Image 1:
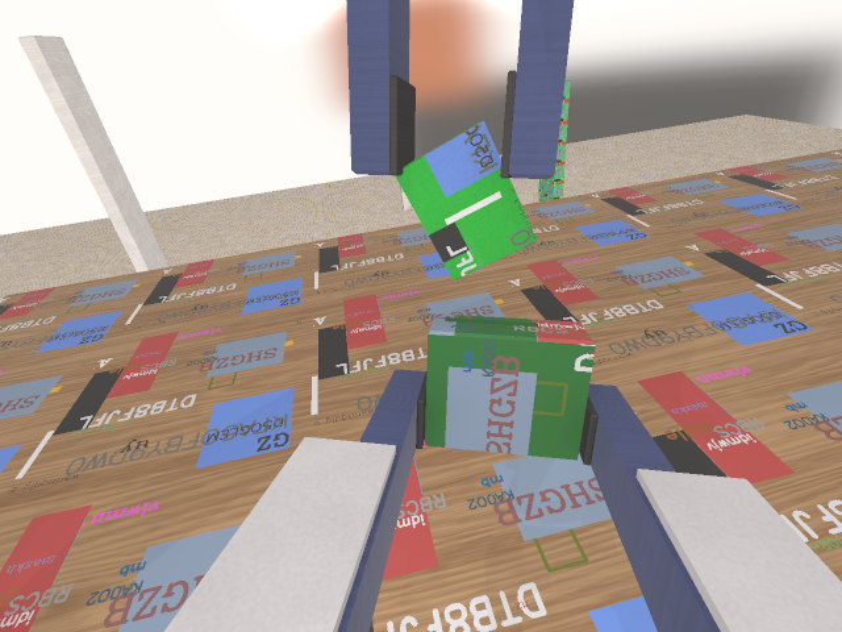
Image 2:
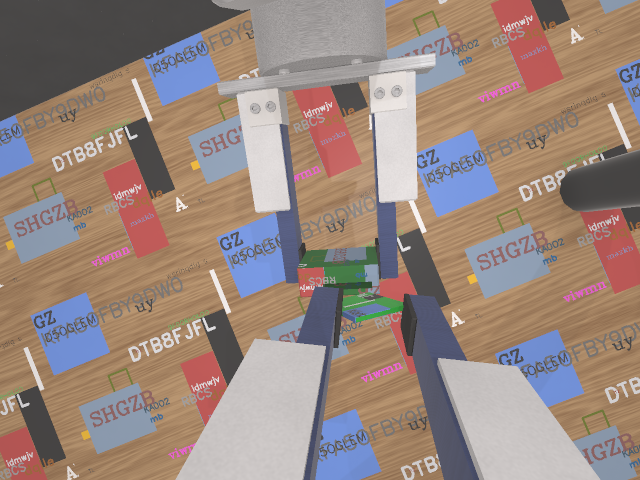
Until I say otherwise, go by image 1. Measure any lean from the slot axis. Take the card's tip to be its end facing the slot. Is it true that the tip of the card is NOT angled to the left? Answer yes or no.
yes

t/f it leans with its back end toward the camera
true

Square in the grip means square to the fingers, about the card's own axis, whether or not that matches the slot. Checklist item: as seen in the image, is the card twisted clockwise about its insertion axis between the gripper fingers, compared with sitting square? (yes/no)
No
